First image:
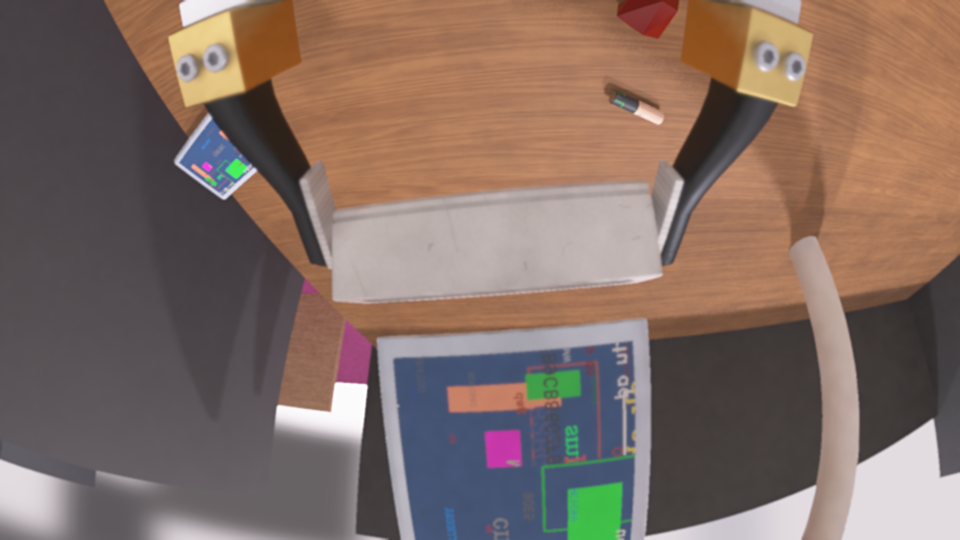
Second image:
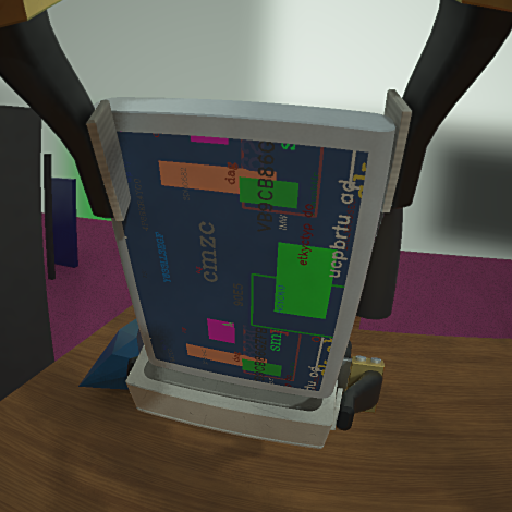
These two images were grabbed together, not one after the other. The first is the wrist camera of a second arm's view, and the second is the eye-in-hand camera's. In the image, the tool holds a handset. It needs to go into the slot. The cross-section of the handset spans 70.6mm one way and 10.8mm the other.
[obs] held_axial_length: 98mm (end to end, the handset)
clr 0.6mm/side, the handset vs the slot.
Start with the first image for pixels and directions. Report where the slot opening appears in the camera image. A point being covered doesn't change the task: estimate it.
(495, 292)
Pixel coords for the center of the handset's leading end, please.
(511, 330)
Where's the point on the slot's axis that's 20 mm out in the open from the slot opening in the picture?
(501, 370)
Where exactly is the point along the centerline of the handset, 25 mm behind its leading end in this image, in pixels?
(517, 424)
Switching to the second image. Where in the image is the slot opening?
(230, 384)
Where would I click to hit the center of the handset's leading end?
(238, 372)
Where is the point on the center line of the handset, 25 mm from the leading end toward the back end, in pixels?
(237, 330)
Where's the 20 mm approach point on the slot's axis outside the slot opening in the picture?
(229, 354)
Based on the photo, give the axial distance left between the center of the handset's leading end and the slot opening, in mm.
10
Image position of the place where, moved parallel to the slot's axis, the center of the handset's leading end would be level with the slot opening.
(238, 386)
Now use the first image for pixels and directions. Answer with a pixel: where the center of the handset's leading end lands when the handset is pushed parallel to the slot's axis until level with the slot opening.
(508, 292)
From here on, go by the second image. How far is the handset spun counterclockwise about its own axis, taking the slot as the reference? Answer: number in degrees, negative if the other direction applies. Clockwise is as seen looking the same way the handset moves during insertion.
0
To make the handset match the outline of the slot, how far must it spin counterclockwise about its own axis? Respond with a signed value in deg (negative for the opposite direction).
0
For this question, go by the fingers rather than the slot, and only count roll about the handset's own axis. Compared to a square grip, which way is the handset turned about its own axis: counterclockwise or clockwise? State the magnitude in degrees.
13° clockwise
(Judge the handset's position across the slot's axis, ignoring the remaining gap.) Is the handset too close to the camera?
Yes.
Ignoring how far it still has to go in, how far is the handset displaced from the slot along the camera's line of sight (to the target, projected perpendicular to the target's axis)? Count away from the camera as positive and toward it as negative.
-1 mm
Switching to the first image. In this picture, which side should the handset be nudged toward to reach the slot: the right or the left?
It should be nudged toward the left.
